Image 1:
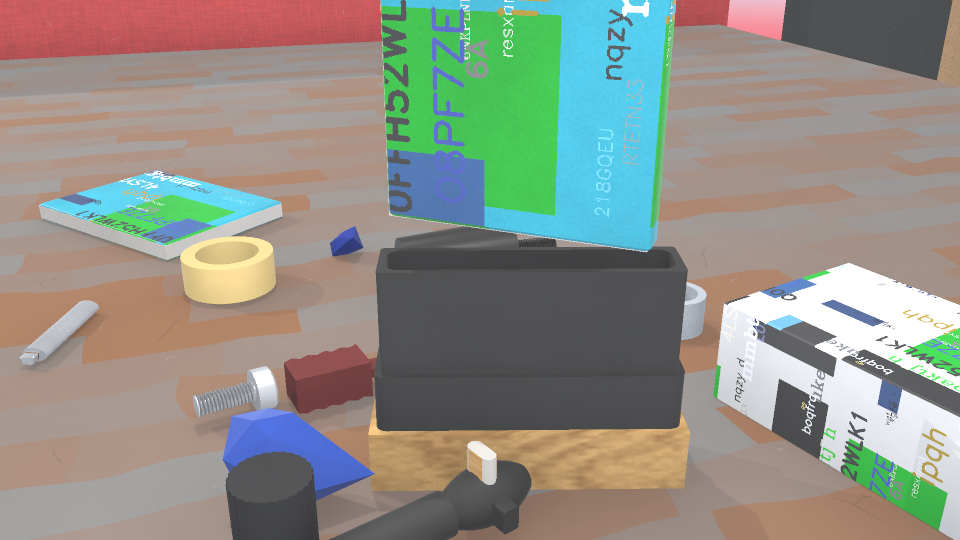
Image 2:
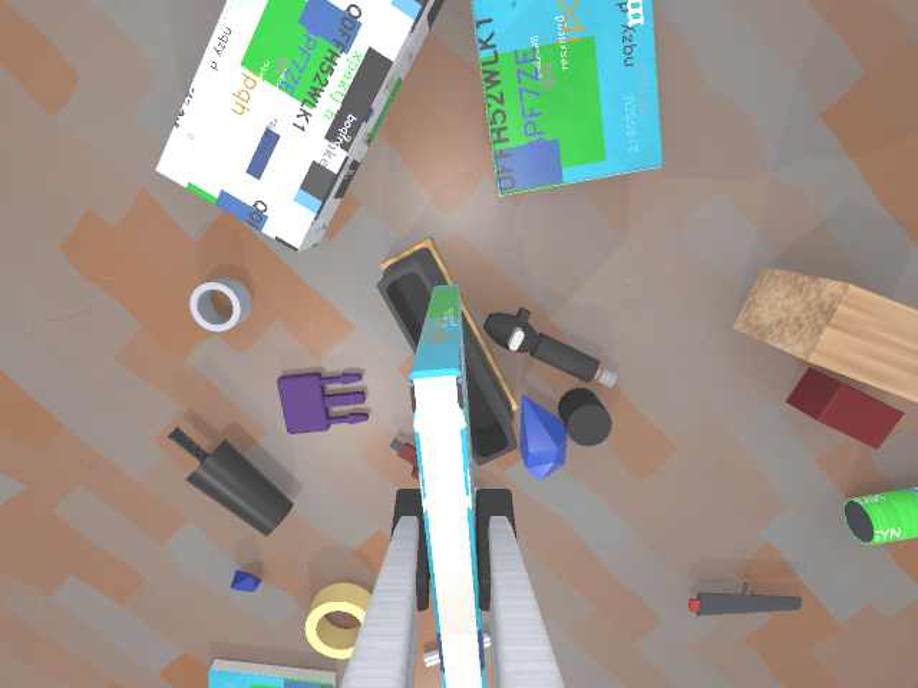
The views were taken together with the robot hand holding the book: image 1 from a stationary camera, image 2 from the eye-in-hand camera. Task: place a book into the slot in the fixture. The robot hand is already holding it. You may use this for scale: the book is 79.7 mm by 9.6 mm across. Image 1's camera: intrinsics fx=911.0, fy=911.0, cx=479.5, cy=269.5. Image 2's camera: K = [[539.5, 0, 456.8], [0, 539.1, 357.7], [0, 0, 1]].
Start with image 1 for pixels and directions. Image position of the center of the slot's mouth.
(530, 259)
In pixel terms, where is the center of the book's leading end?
(517, 228)
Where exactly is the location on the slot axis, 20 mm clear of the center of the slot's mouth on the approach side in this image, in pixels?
(531, 194)
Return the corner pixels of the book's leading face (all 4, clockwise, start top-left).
(390, 215), (402, 207), (654, 243), (648, 252)
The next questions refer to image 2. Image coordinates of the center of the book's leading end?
(454, 384)
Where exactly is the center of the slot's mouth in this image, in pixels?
(450, 369)
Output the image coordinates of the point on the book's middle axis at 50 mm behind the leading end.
(453, 437)
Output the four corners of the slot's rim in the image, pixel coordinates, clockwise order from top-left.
(383, 286), (416, 268), (511, 445), (480, 460)
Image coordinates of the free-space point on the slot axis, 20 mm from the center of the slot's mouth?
(449, 385)
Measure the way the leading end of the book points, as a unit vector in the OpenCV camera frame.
[0.00, -0.28, 0.96]
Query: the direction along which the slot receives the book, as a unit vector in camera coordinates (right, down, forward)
[0.00, -0.28, 0.96]
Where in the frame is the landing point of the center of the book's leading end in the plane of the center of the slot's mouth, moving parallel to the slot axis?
(454, 377)
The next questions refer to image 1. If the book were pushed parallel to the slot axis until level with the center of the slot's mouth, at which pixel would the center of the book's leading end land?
(517, 259)
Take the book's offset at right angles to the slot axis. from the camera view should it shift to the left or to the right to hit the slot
to the right
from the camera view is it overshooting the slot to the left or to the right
to the left
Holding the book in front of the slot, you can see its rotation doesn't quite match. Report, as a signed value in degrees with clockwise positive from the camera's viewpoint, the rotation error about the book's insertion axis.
+23.1 degrees
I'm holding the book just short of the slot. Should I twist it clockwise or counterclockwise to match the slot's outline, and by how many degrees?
Counterclockwise, 23.1 degrees.
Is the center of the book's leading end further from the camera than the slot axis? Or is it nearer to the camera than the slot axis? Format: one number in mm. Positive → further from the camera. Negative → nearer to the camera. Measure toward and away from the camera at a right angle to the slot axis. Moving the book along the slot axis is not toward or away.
-0.4
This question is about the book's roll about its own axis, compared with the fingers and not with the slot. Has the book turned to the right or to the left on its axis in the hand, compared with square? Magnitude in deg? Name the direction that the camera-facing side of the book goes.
Right, 4.5°
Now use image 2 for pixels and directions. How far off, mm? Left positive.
-2.0 mm
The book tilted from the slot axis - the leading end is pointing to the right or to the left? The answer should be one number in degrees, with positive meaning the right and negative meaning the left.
0.0
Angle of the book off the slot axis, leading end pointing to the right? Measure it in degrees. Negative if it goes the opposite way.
0.0
